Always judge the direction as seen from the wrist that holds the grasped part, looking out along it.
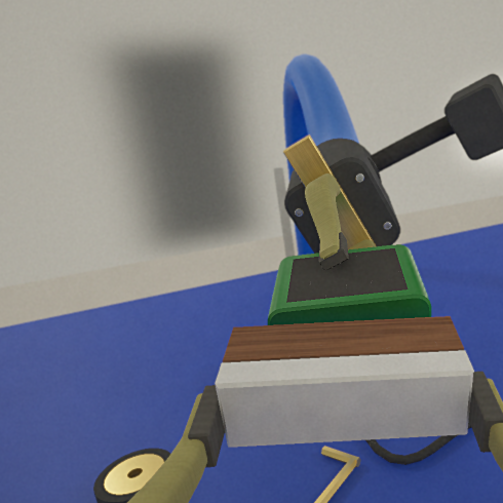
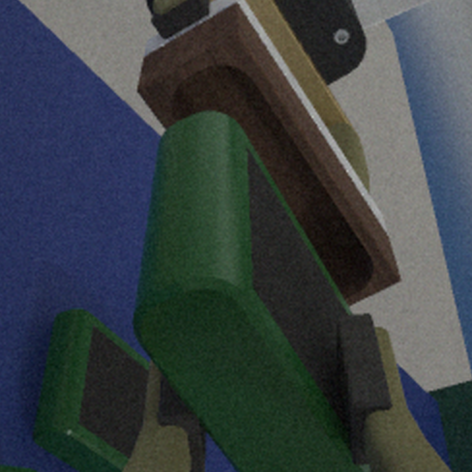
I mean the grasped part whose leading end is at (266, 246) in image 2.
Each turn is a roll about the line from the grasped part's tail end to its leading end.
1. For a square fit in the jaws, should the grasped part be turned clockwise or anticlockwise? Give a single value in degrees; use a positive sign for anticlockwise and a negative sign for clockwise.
-24
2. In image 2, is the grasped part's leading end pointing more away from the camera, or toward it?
Away
